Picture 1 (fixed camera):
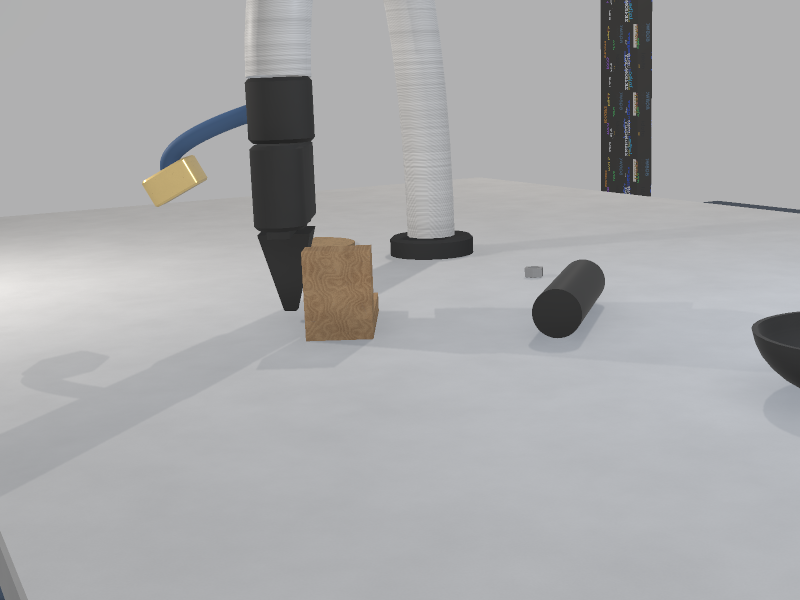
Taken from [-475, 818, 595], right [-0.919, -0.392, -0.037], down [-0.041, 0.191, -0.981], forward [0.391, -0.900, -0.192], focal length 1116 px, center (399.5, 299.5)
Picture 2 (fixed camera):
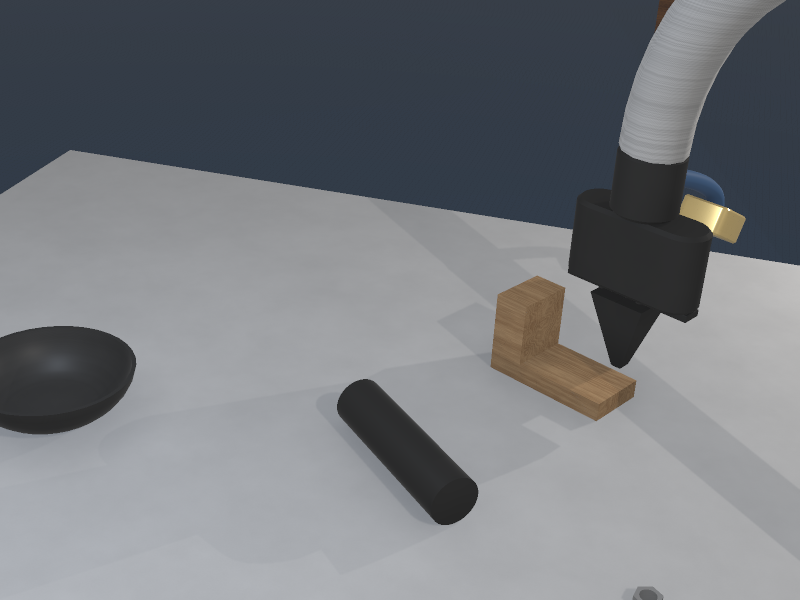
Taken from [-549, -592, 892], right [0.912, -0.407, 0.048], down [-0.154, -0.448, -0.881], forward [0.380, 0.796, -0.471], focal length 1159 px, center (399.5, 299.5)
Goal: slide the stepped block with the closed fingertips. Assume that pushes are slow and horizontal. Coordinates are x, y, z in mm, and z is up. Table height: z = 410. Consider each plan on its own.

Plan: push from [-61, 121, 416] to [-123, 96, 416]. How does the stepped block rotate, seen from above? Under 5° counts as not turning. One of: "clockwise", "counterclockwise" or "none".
counterclockwise

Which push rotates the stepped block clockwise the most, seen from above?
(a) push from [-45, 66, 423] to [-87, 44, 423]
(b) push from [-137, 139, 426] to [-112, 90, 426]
(a)

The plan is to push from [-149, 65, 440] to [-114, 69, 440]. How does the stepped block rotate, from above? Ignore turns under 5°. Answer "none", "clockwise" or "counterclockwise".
none
